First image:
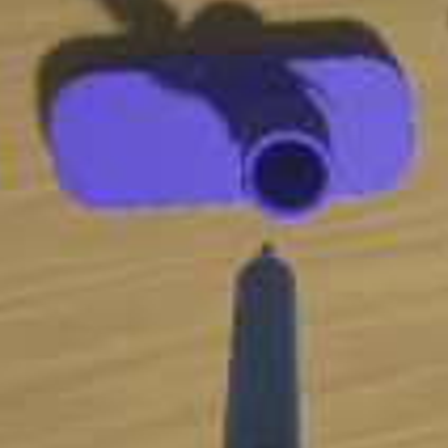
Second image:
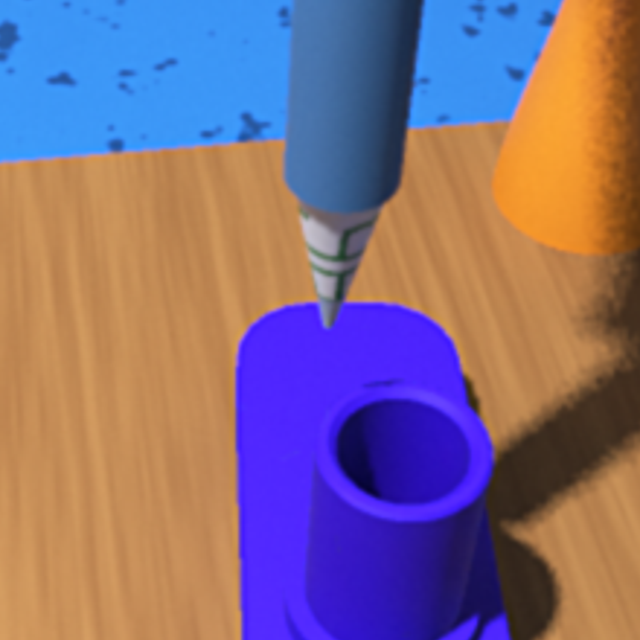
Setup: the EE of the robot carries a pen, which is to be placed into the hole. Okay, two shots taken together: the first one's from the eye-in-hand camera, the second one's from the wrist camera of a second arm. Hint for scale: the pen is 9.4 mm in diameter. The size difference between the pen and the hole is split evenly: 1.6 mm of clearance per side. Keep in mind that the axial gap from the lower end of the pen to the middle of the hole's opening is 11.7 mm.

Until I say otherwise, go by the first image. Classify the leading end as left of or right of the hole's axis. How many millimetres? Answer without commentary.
left, 4 mm

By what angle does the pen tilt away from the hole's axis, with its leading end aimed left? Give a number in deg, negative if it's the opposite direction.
-1

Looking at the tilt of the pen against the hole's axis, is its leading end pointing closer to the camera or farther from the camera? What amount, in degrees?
0 degrees

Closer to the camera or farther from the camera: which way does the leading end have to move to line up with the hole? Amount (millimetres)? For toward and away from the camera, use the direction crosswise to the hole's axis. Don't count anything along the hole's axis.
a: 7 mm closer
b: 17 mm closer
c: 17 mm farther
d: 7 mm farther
a

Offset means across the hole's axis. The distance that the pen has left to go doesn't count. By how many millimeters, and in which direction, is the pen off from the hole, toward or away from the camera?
7 mm away from the camera
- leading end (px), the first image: (267, 243)
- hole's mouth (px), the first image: (288, 176)
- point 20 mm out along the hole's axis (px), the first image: (291, 218)
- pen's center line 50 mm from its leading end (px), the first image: (263, 387)
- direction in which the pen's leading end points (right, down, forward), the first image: [0.01, -0.24, 0.97]
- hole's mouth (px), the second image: (403, 444)
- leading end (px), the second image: (328, 324)
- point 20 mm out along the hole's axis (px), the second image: (427, 292)
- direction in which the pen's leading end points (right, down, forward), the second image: [-0.01, 0.72, 0.70]
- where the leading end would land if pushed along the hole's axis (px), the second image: (321, 409)
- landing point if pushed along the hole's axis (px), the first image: (266, 217)

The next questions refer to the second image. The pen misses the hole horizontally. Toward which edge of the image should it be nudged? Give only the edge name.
right

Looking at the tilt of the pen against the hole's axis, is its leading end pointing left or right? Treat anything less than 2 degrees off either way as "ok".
ok
